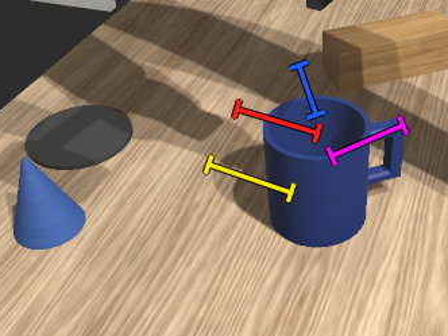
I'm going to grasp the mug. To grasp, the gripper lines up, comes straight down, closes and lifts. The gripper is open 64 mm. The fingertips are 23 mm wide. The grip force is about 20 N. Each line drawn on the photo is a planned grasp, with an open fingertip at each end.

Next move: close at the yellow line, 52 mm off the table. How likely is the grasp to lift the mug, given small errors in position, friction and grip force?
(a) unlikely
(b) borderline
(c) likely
a
